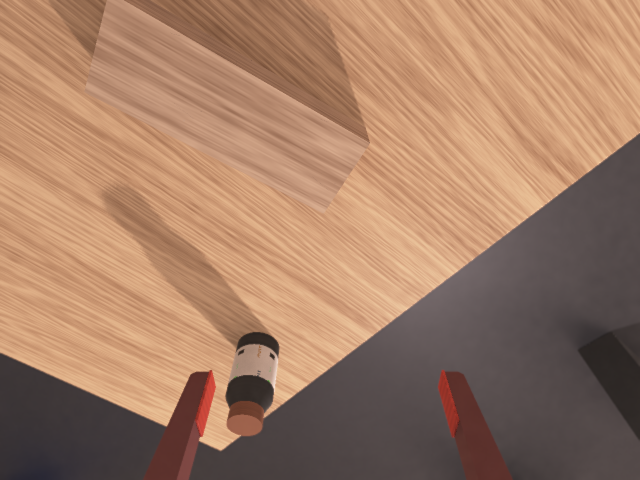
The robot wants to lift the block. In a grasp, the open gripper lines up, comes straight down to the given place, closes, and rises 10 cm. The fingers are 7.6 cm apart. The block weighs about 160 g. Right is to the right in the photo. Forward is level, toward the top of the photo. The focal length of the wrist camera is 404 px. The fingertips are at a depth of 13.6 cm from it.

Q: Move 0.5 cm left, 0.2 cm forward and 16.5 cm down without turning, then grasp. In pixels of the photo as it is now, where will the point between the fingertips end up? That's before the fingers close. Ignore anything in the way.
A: (318, 175)

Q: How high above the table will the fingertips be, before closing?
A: 1.2 cm

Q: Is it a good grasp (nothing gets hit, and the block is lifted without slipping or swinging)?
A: No

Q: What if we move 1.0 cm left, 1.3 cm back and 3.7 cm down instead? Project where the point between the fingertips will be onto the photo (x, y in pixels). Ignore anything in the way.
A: (303, 326)

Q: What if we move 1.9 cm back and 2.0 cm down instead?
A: (325, 367)
